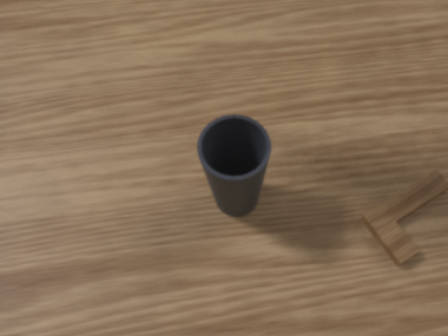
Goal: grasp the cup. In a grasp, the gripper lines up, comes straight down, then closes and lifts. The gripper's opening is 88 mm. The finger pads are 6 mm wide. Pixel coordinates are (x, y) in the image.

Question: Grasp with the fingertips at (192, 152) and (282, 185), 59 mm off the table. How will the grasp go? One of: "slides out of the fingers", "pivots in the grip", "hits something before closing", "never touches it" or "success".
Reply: success
